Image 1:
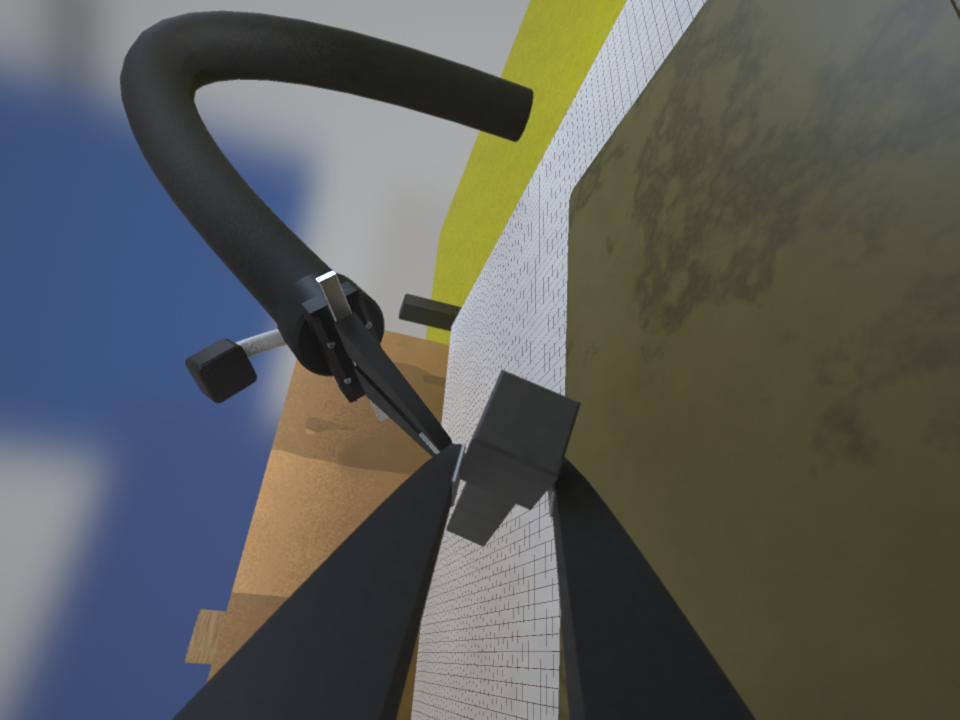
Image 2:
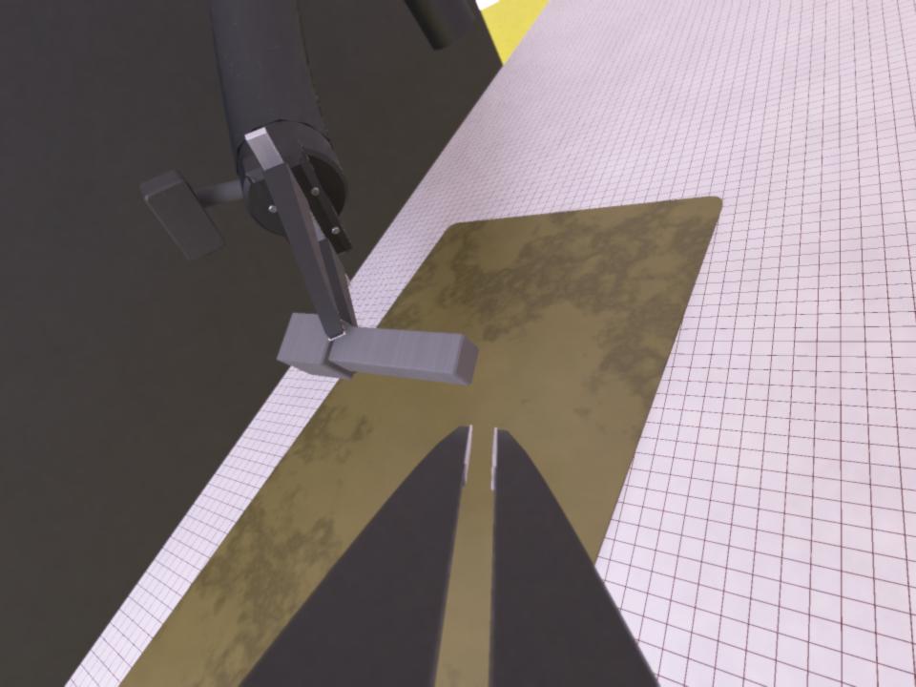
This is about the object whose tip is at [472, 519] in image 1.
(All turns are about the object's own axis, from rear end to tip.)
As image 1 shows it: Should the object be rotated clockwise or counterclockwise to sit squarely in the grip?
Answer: counterclockwise
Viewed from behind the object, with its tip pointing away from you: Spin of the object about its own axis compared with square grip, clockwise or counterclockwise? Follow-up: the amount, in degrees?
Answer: 15° clockwise
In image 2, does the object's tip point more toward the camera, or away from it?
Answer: toward
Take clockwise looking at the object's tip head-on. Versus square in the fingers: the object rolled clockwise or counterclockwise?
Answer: counterclockwise
